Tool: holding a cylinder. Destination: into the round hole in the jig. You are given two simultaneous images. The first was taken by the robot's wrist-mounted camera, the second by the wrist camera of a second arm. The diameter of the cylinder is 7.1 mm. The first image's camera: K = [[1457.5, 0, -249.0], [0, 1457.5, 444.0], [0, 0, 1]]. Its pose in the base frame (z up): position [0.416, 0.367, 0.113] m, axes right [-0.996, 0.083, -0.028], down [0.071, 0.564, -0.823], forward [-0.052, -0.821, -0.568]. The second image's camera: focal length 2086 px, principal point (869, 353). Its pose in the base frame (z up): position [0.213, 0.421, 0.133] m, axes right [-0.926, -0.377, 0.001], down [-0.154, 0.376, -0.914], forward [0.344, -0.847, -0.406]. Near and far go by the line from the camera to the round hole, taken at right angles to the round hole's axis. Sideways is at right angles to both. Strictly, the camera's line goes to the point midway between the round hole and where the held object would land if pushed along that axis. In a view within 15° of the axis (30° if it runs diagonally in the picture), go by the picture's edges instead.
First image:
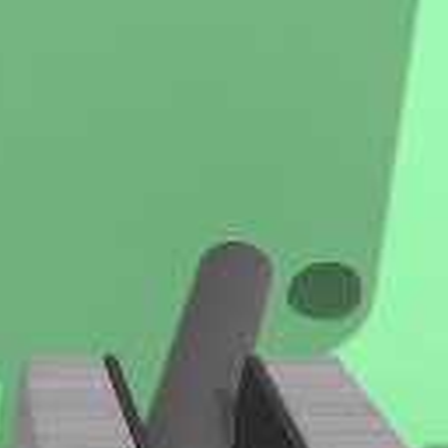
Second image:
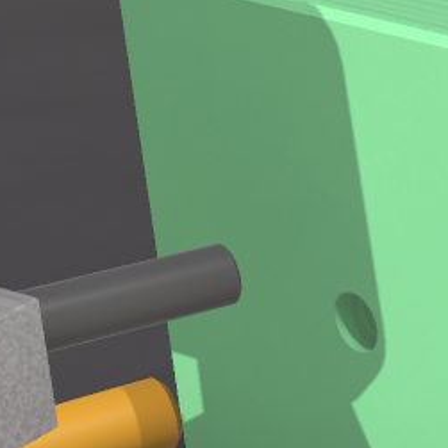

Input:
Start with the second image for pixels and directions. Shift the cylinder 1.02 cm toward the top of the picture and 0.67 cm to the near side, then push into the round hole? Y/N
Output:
No. That move goes the wrong way. Tilt the cylinder's rear end 6° toward the bottom of the picture and 11° to the near side, pivoting on its tip. Shift the cylinder 1.02 cm toward the bottom of the picture and 0.67 cm to the near side. Then guide it straight in.
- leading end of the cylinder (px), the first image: (234, 272)
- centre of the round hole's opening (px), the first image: (324, 294)
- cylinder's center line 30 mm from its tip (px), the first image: (186, 436)
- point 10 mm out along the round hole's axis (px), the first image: (338, 343)
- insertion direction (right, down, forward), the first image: [0.18, -0.56, 0.81]
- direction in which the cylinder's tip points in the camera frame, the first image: [0.38, -0.53, 0.76]
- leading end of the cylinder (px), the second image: (228, 273)
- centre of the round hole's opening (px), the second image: (355, 322)
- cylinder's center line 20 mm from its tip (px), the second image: (51, 317)
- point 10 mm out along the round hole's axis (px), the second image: (284, 350)
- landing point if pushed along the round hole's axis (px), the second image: (289, 251)
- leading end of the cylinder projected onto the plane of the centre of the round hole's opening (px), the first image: (227, 233)

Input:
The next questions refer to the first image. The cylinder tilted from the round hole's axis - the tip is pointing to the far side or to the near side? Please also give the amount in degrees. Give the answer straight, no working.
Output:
far side, 5°
